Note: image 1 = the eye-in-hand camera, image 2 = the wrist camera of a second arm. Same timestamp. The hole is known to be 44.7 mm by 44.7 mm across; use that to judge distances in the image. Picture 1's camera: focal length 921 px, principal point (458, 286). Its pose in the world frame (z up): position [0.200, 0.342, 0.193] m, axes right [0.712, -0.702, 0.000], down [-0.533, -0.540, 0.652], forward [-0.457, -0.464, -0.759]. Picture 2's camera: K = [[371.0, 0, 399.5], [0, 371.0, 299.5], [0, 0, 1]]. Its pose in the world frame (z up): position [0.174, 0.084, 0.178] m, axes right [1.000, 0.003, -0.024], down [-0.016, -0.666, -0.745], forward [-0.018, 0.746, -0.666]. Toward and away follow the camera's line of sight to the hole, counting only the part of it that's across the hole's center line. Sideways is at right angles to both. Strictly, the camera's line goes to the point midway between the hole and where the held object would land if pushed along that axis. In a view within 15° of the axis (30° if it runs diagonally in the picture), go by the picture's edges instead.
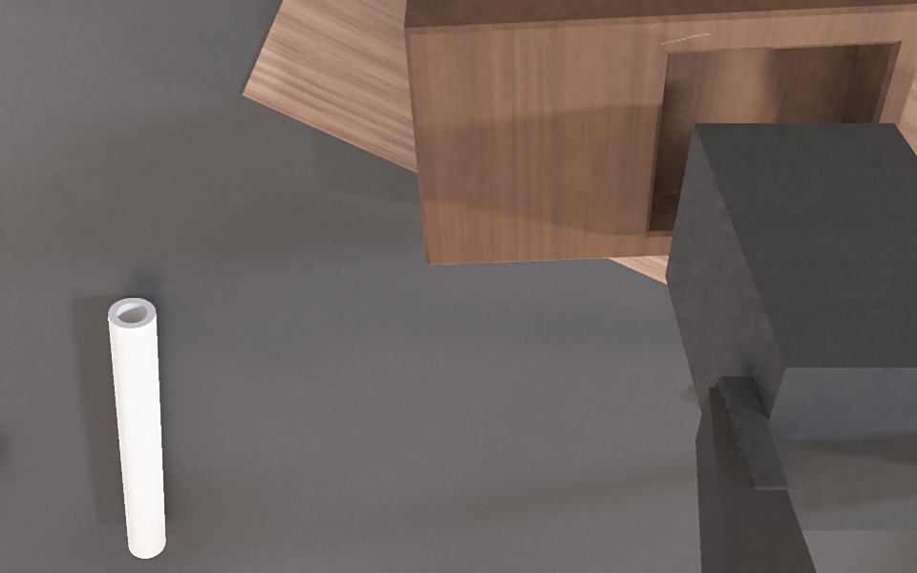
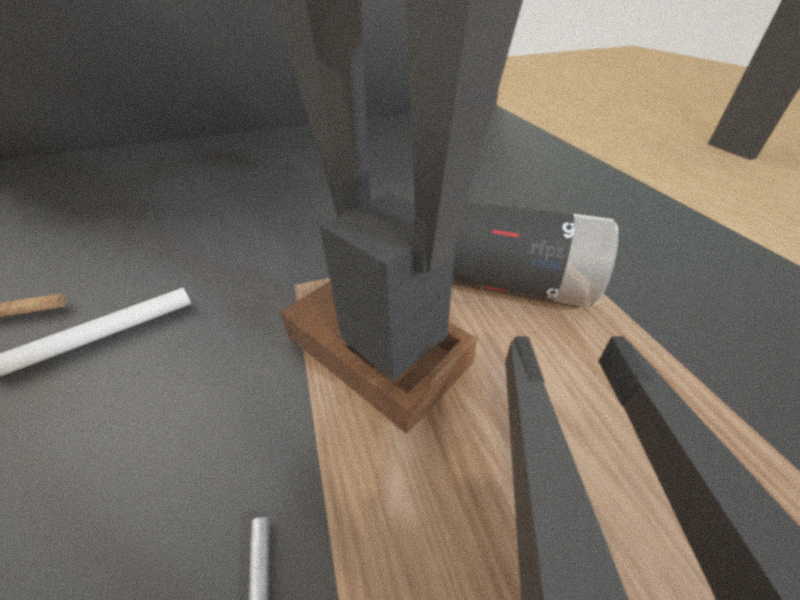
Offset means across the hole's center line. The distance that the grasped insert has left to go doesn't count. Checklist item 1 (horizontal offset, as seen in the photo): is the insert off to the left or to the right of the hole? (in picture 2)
Left

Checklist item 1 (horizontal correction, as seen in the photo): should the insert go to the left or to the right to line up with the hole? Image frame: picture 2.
Right

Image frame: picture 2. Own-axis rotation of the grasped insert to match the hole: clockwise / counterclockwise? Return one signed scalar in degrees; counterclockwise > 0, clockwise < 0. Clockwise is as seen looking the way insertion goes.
3

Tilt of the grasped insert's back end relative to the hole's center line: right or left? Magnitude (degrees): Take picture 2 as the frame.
0 deg

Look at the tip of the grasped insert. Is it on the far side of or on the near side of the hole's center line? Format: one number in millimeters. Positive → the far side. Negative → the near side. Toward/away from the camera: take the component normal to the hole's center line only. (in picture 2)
-5.5

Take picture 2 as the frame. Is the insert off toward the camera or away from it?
toward

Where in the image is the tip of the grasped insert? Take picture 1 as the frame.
(772, 204)

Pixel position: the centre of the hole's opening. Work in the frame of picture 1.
(763, 147)

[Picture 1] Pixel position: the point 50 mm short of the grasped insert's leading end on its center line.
(848, 377)

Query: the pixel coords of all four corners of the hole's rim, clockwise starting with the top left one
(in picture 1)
(668, 55), (895, 45), (845, 226), (649, 234)

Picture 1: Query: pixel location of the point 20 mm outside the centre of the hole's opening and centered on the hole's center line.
(788, 201)

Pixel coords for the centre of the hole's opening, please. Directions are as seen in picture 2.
(403, 342)

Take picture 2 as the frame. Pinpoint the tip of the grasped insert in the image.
(394, 336)

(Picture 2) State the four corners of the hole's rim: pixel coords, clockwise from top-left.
(345, 346), (400, 304), (460, 339), (407, 391)

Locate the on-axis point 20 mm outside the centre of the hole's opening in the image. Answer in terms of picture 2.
(402, 316)

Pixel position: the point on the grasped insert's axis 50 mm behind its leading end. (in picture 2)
(390, 258)

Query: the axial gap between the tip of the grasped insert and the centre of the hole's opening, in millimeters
11.0 mm

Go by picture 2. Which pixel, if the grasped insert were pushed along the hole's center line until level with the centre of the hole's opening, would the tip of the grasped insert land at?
(394, 350)

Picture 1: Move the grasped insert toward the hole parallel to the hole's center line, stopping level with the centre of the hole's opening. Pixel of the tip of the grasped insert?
(759, 175)
